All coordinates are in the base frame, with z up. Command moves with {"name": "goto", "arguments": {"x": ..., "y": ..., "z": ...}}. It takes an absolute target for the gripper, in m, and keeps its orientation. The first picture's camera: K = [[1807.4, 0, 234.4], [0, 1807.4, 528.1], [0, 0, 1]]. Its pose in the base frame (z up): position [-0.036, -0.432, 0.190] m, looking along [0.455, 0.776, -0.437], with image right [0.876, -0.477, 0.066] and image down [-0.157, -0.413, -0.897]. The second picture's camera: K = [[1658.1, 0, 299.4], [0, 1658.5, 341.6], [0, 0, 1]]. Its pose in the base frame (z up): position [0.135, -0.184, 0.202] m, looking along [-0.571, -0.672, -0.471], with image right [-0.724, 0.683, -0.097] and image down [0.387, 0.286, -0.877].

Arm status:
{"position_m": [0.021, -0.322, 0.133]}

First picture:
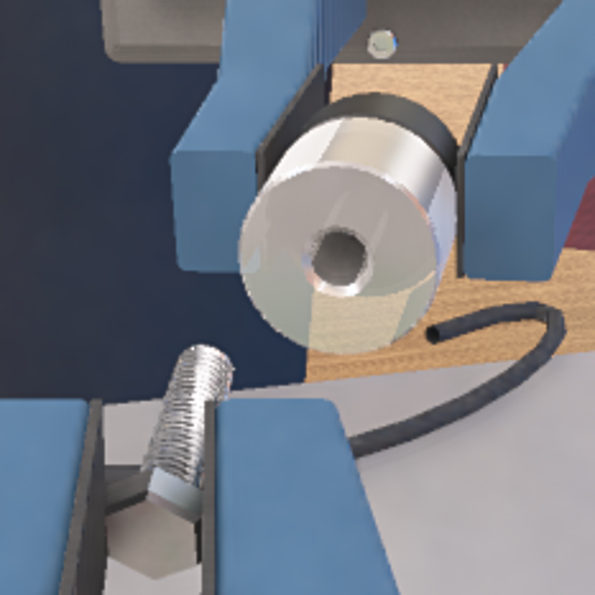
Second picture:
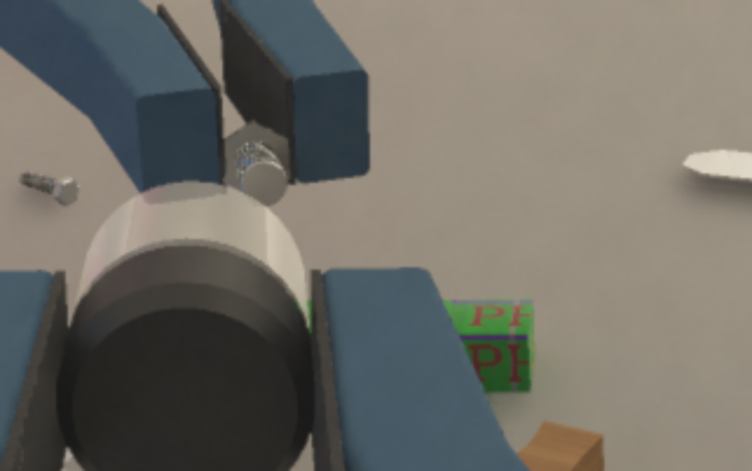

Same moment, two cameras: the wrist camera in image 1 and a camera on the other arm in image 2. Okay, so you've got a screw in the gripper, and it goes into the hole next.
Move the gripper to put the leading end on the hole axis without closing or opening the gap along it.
{"name": "goto", "arguments": {"x": 0.026, "y": -0.326, "z": 0.133}}
